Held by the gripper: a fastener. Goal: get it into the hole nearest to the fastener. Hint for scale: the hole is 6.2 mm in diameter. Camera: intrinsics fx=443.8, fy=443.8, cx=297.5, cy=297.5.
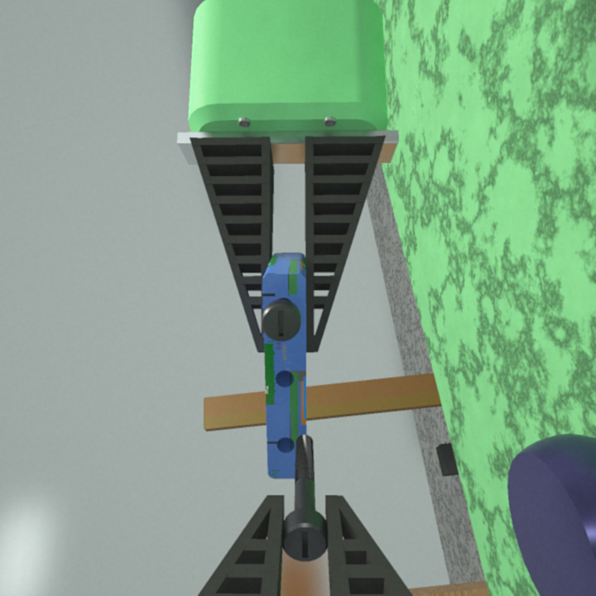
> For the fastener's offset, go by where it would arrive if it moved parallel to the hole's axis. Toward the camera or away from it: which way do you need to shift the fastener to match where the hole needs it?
Away
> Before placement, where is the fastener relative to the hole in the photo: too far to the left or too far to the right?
It's too far to the right.
